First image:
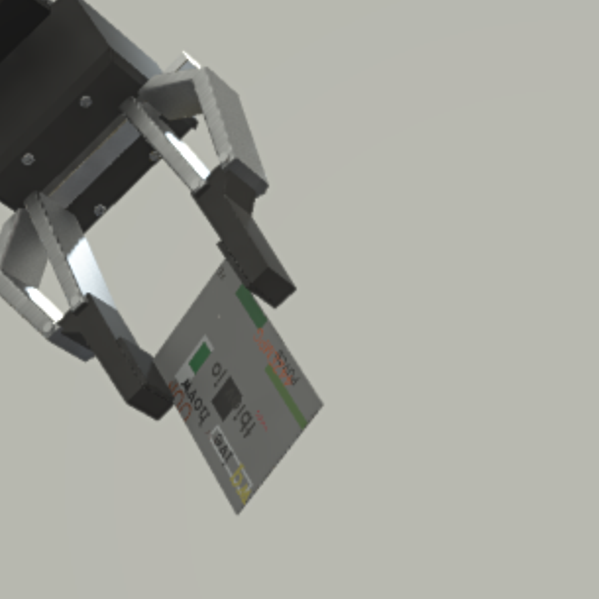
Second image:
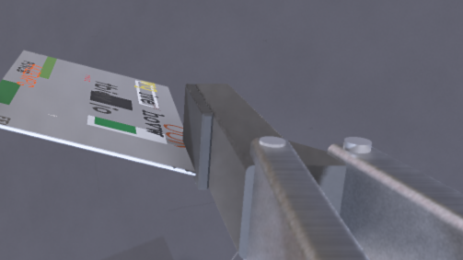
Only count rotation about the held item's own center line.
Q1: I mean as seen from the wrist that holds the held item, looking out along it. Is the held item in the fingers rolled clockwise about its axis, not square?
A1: yes
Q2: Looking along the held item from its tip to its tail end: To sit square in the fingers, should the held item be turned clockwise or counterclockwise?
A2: clockwise
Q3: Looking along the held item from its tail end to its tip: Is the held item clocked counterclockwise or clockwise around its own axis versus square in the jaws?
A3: clockwise
